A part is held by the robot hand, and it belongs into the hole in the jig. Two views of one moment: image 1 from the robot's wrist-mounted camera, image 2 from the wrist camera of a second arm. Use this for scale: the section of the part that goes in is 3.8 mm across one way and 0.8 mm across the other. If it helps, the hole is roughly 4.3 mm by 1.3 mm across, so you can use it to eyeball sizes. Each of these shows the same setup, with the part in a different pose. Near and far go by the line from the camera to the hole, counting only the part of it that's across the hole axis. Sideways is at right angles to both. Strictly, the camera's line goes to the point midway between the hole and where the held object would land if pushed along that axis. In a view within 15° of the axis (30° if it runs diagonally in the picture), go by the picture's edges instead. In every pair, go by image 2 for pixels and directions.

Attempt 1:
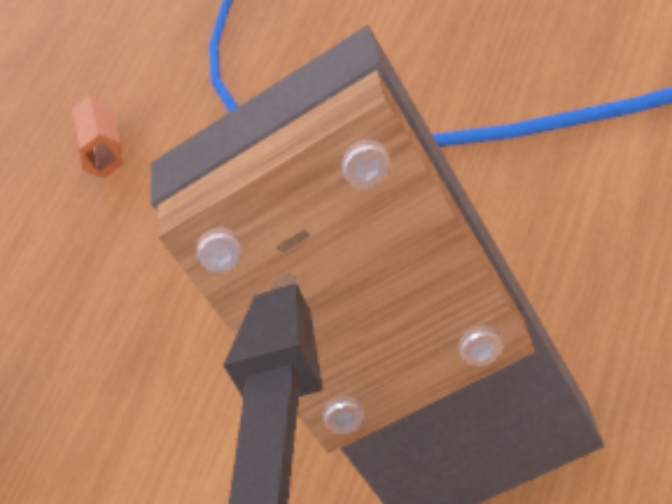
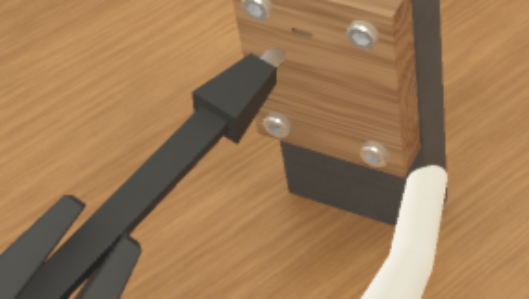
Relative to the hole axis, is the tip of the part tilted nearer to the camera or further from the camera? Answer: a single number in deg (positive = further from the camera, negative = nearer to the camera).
-6
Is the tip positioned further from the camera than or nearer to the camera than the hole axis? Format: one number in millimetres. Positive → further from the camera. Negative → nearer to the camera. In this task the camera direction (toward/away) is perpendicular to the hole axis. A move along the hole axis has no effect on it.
2.5
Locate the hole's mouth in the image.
(302, 32)

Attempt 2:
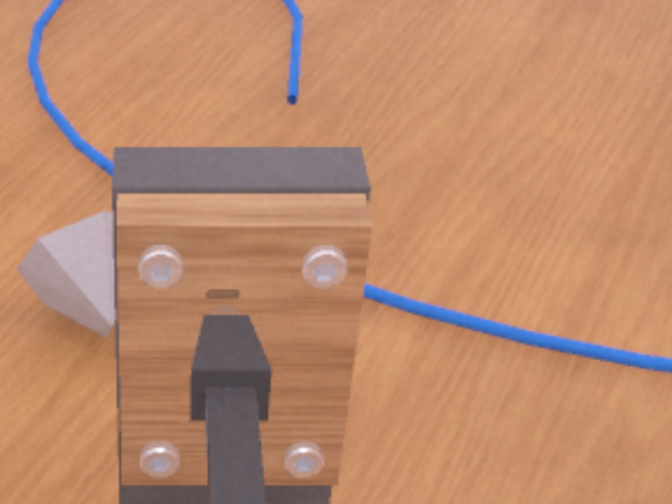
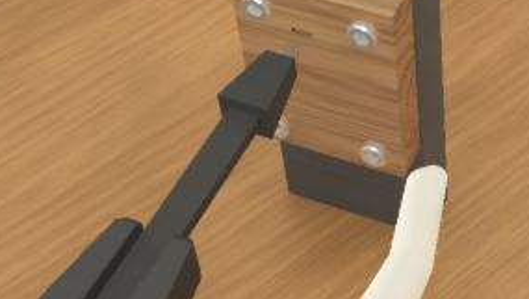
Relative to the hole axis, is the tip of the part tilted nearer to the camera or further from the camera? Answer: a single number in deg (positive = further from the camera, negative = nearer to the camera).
0
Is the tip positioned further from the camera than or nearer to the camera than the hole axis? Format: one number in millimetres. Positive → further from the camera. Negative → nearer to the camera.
0.0
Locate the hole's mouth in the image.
(302, 32)

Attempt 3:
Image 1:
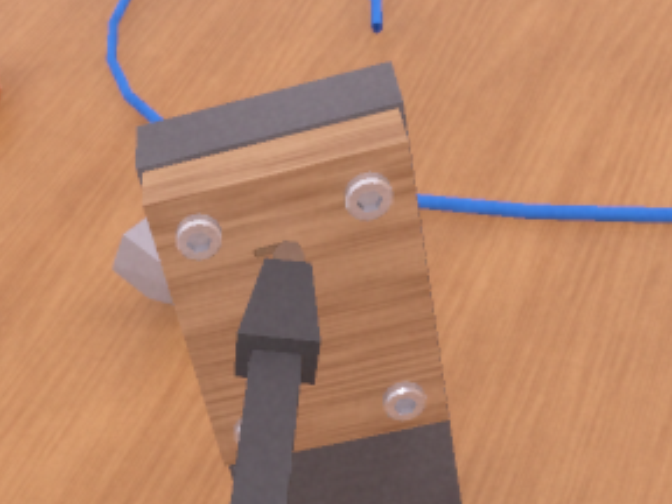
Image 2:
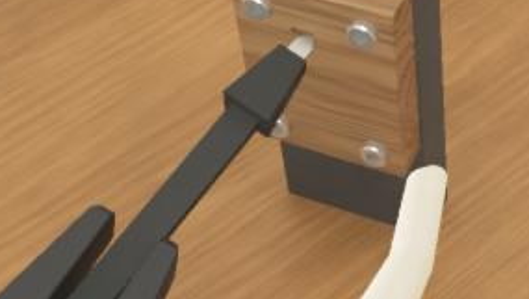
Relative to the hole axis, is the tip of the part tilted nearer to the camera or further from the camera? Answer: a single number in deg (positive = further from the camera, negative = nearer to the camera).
-15
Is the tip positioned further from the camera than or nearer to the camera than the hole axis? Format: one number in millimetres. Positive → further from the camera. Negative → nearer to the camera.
-2.4
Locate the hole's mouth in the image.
(302, 32)

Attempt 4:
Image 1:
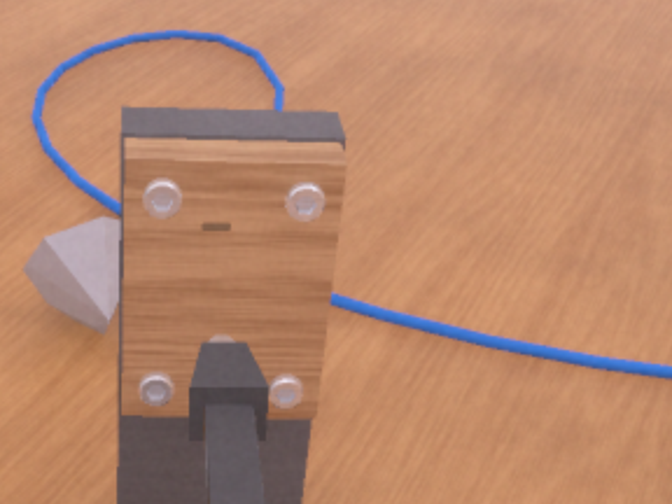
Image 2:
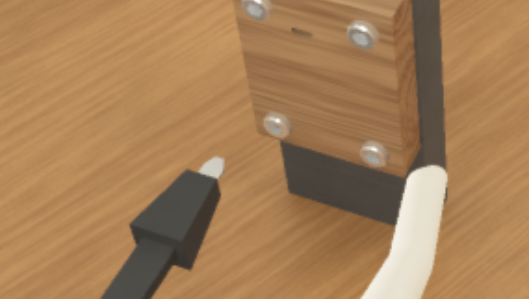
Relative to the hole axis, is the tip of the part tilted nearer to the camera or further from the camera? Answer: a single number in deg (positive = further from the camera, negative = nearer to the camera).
0
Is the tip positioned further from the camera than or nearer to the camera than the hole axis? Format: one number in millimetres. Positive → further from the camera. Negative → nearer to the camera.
1.7
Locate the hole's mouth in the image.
(302, 32)

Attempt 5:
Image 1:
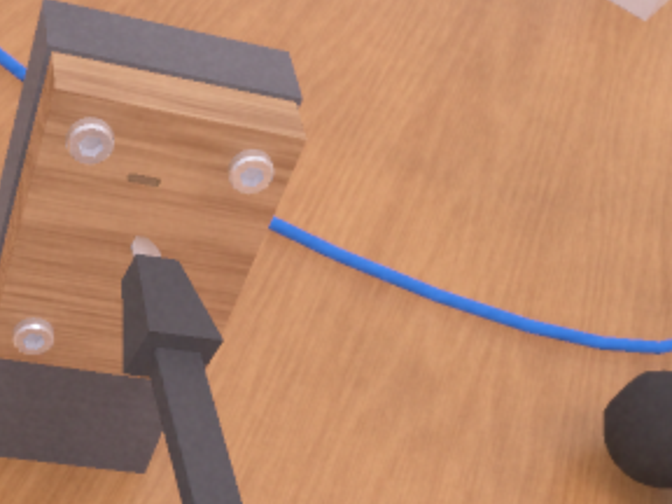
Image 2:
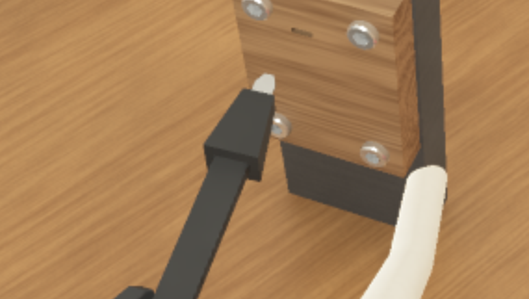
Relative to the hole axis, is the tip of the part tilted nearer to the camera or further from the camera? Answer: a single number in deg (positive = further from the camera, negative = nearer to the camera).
-1
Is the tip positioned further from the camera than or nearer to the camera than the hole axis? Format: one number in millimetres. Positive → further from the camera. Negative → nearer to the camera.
1.2
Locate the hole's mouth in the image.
(302, 32)

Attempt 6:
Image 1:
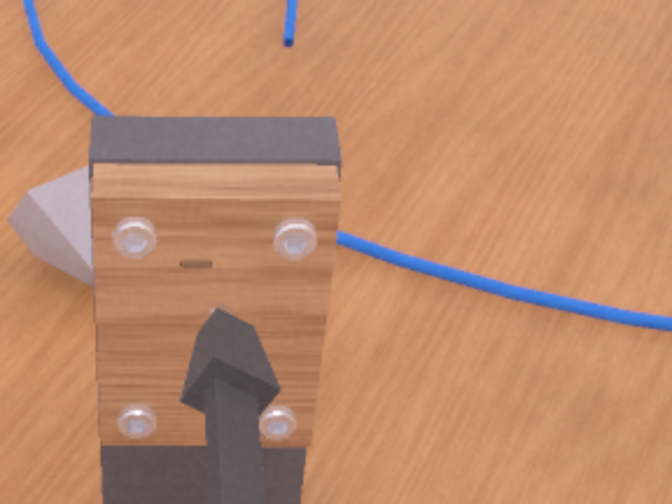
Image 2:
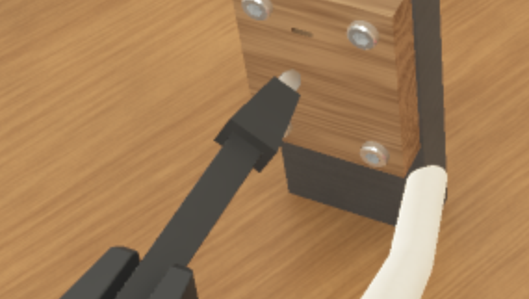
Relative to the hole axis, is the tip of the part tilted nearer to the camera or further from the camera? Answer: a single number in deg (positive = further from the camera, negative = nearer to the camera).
3
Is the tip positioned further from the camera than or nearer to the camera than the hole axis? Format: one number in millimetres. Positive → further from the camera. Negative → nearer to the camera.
-1.6
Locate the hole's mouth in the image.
(302, 32)
